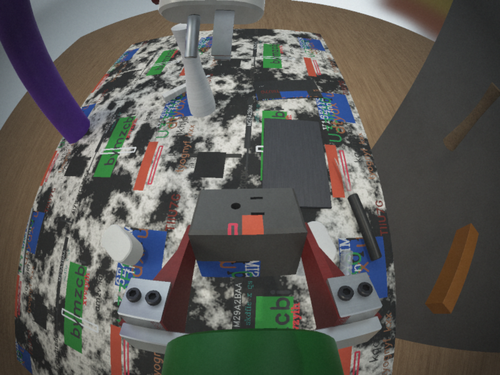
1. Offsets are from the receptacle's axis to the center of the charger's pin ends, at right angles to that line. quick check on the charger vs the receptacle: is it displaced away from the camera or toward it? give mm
toward the camera, 4 mm
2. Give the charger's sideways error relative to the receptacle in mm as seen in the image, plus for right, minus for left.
-14 mm
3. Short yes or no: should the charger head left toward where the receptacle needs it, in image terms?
No
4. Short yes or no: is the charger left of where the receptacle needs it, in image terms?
Yes
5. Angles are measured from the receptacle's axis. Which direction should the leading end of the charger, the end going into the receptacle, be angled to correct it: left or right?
right
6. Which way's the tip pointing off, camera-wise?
Toward the camera.
